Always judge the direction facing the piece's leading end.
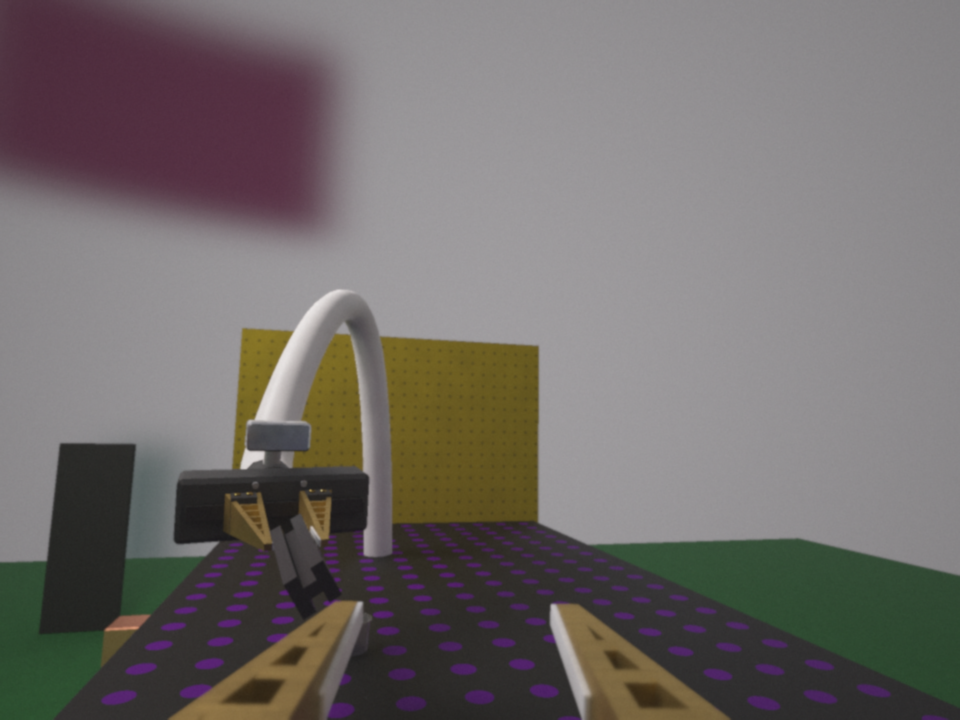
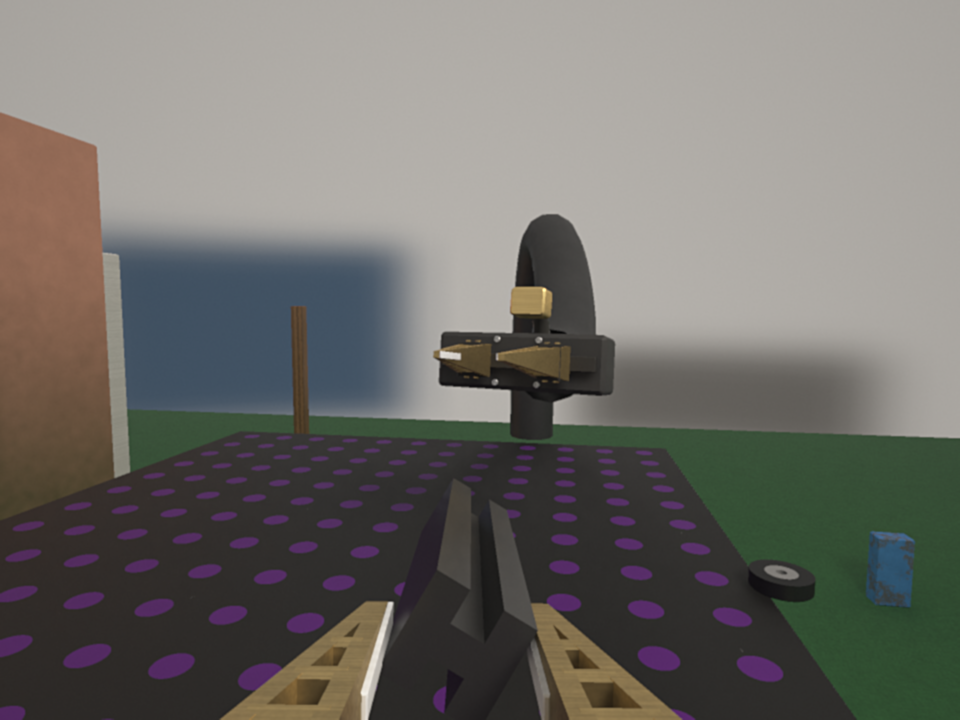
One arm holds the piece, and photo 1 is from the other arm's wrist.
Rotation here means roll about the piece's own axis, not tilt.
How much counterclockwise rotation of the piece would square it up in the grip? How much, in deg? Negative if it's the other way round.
-30
